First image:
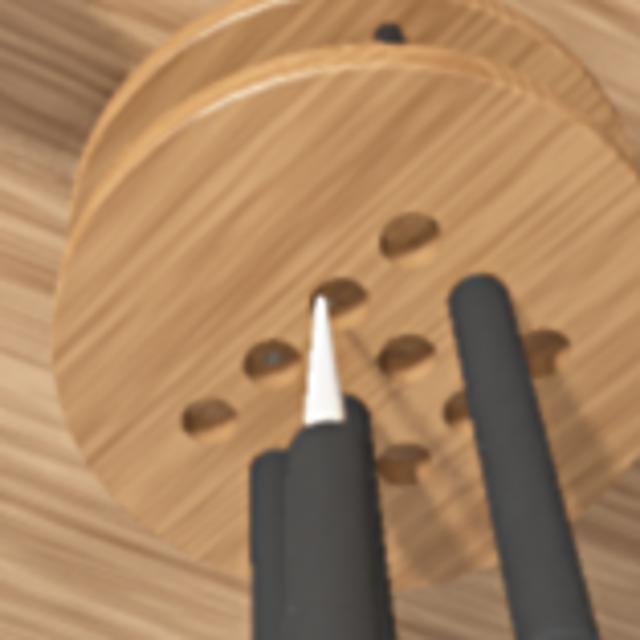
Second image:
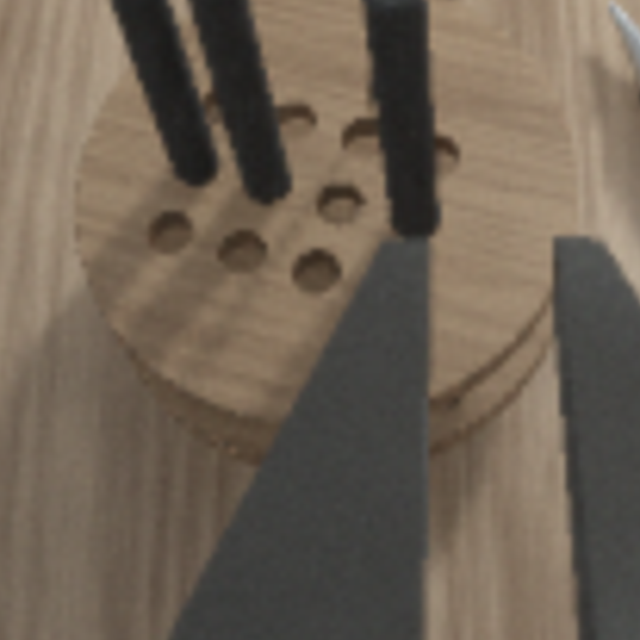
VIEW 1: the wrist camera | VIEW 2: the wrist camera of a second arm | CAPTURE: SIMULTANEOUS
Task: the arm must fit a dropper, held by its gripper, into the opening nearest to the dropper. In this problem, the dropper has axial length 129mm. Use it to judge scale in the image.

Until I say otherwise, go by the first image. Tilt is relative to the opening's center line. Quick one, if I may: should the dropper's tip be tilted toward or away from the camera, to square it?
Toward
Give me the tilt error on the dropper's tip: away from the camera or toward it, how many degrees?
Away from the camera, 11°
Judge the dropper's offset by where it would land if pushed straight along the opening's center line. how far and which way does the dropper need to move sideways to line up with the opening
2.8 mm right
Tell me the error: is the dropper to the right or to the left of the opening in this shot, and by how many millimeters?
To the left, 2.8 millimeters
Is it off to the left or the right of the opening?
left
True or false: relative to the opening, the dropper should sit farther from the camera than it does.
True
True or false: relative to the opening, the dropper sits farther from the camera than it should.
False
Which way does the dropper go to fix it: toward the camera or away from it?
Away from the camera, 3.1 mm.
